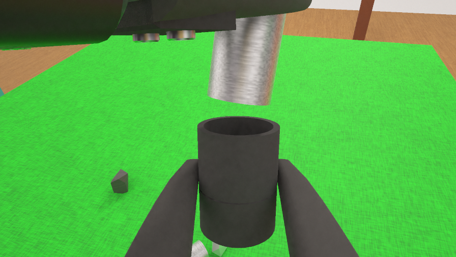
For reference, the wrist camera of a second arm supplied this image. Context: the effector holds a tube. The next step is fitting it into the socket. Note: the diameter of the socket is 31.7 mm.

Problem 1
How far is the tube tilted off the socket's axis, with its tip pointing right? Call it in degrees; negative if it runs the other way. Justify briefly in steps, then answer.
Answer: Tip at [238, 98]
30 mm back along its center line: [249, 26]
If it were straight, that would be at [239, 25]
The difference has a component of 10.0 px right
At about 2.45 px/mm, that's 10.0 / 2.45 = 4.1 mm
Its tail end leans asin(4.1 / 30) = 8° that way, so its tip points left
So: -8
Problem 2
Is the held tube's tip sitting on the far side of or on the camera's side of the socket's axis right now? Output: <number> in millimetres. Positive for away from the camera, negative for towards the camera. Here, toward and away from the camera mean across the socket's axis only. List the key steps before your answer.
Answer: Tip at [238, 98], socket at [238, 125]
Gap along the axis ≈ 12.5 mm
Pushed straight in, it lands at [238, 126]
Its miss has a component of 1.5 px towards the camera
Scale that way ≈ 0.58 px/mm
Offset = 1.5 / 0.58 = 2.6 mm
So: -2.6
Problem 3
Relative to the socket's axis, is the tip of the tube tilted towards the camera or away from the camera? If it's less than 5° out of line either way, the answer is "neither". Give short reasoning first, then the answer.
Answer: If it were straight, the tube would be seen about 80° from end-on
It's seen about 83° from end-on
Its tail end leans 83 - 80 = 3° away from the camera, so its tip points towards the camera
So: neither
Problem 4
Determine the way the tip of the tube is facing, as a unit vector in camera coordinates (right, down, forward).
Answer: [-0.14, 0.96, 0.23]
